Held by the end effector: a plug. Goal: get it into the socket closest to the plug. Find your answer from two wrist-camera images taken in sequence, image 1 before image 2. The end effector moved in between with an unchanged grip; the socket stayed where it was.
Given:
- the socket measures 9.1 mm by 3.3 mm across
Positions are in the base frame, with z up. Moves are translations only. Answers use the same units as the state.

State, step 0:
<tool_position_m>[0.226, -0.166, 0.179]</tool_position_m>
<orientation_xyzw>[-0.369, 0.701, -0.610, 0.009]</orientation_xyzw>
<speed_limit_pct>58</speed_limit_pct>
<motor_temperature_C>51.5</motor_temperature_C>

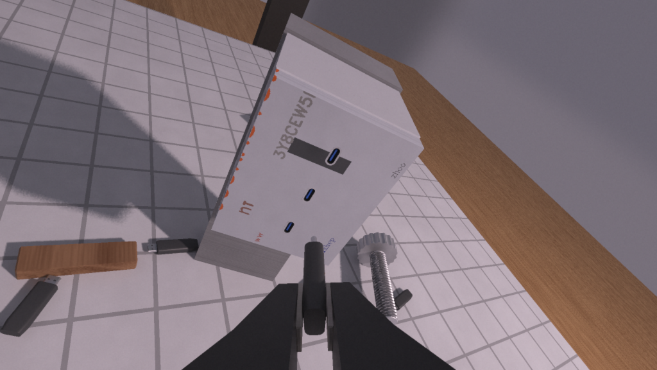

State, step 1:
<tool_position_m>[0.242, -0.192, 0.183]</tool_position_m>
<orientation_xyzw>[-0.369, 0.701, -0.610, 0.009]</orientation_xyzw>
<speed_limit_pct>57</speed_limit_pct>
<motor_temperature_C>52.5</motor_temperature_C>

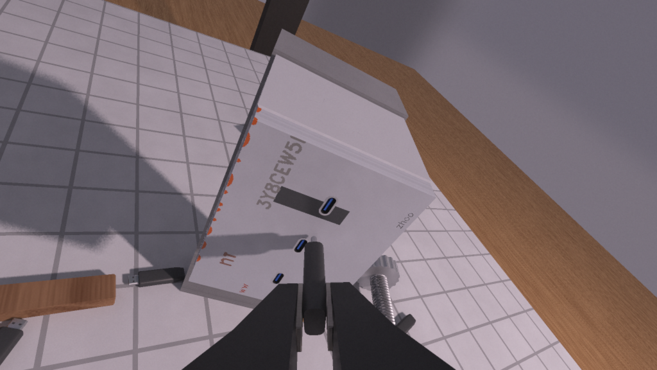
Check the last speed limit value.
57%

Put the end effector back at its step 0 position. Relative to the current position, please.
[-0.016, 0.026, -0.004]
